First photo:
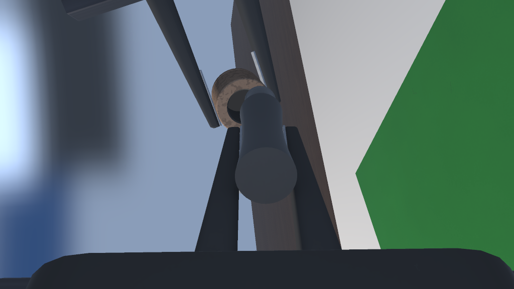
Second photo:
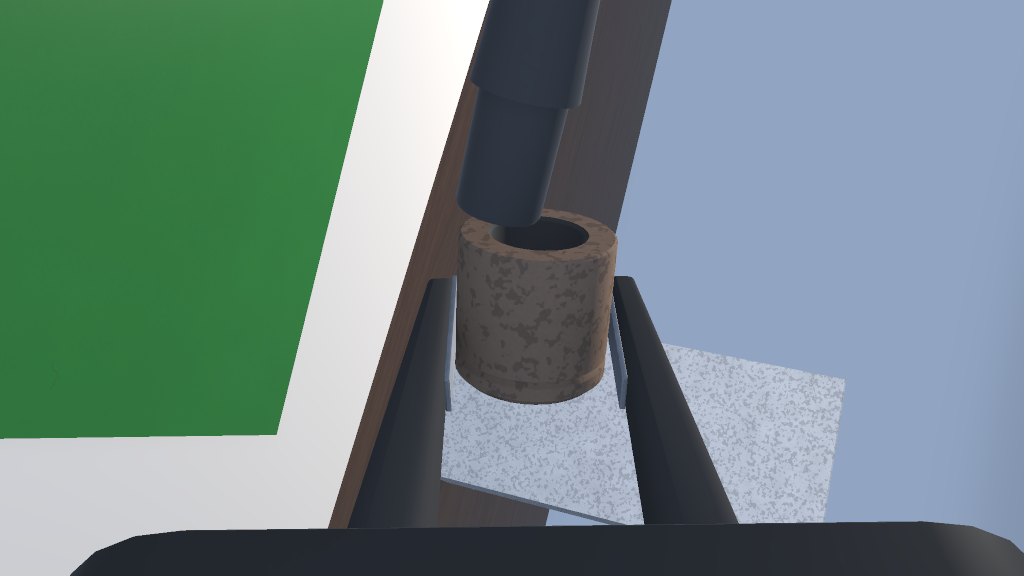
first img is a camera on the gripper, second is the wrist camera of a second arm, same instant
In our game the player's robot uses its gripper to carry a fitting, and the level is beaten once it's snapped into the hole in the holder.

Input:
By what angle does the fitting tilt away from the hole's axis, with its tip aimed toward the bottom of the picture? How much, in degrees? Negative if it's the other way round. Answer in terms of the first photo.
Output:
0
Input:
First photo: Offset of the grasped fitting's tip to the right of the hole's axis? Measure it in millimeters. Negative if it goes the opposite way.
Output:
5.7
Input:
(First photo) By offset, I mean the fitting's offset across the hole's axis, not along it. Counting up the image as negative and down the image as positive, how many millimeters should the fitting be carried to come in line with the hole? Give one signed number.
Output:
+3.3 mm
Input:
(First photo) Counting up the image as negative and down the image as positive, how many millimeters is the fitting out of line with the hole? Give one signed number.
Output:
-3.3 mm
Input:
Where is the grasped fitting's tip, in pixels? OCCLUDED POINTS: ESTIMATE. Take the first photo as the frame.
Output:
(260, 100)
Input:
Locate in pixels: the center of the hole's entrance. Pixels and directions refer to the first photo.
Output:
(245, 106)
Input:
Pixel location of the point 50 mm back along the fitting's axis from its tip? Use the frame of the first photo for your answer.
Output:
(263, 143)
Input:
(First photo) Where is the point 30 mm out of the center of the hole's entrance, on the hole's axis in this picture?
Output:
(258, 129)
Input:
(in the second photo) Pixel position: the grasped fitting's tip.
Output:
(497, 209)
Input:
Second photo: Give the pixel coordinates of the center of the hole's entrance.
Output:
(538, 232)
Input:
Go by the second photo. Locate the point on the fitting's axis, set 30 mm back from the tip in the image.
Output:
(545, 5)
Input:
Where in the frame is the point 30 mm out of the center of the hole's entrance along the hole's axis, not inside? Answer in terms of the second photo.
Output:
(552, 29)
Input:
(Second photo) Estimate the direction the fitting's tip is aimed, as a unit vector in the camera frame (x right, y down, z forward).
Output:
[-0.22, 0.88, 0.43]
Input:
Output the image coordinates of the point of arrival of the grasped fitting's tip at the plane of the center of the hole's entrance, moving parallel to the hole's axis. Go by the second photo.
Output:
(496, 233)
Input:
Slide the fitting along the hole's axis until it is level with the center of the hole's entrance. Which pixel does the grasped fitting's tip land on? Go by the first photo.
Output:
(258, 98)
